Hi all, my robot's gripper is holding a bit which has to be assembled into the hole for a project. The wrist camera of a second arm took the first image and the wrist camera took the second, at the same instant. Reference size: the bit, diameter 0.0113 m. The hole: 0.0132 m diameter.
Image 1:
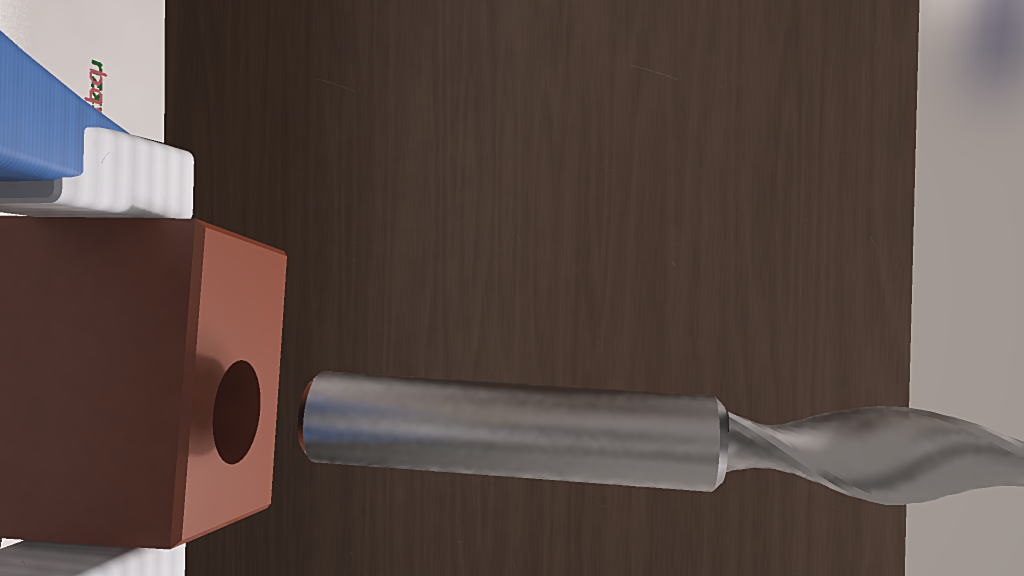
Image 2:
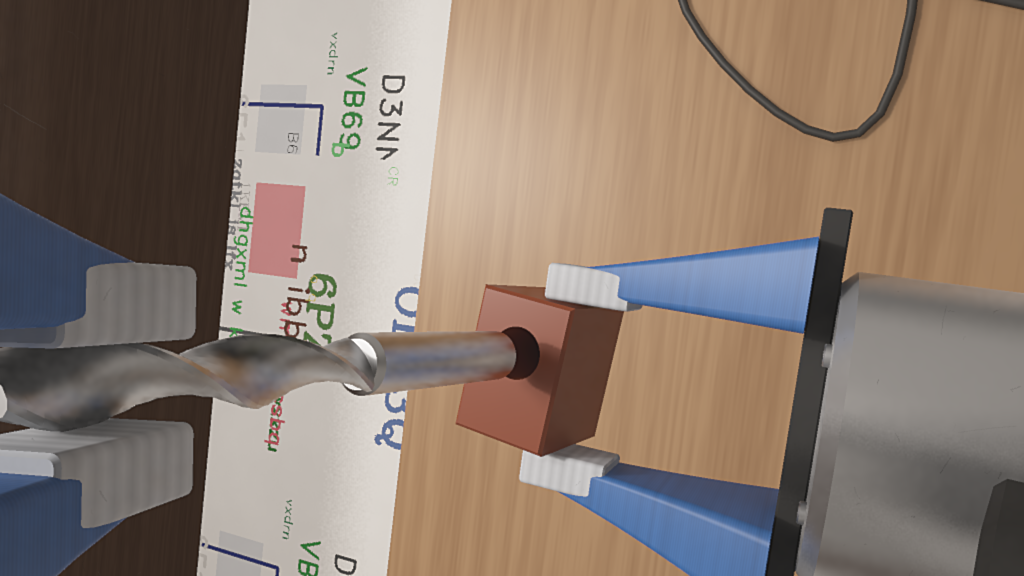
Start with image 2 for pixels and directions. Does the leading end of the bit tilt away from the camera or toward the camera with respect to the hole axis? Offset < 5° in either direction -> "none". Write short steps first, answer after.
If it were straight, the bit would be seen about 29° from end-on
It's seen about 29° from end-on
Its rear end leans 29 - 29 = 0°
Final answer: none

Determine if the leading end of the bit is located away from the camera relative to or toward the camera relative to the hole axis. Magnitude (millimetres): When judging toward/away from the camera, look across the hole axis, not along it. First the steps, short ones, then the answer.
Image 2: leading end at [496, 355], hole at [515, 353]
Image 1: leading end at [311, 415], hole at [238, 411]
Let g be the gap along the axis, d the offset away from image 2's camera, and s the offset downward in image 2
s ≈ 0.0 mm
In image 2 it looks 4.5 mm out along the axis: 0.47 g + 0.88 d = 4.5
In image 1 it looks 8.8 mm out along the axis: 0.9 g + 0.39 d - 0.19 s = 8.8
Solving: g = 9.8 mm, d = -0.1 mm
Final answer: 0.1 mm toward
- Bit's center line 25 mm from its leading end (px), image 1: [508, 429]
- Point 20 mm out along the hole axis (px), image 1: [391, 418]
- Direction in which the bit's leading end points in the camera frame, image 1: [-0.99, -0.05, 0.11]
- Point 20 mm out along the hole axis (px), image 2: [473, 357]
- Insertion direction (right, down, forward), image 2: [0.47, 0.02, 0.88]
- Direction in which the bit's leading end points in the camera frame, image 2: [0.47, 0.04, 0.88]
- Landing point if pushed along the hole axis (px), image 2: [516, 352]
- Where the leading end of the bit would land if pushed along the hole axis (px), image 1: [237, 412]
